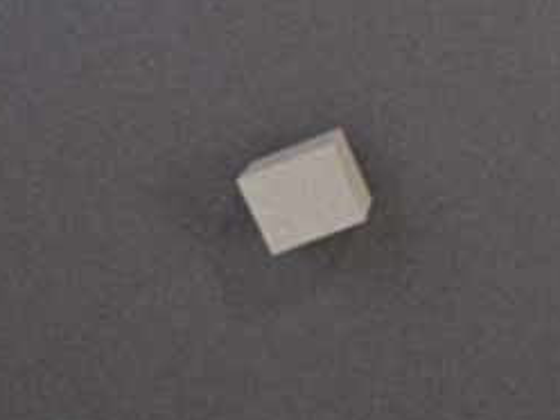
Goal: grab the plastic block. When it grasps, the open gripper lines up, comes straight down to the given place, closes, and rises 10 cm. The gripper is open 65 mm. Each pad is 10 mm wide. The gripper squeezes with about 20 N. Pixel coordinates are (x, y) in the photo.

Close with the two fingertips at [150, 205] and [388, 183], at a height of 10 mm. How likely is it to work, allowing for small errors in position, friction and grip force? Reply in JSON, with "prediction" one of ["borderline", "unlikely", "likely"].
{"prediction": "likely"}
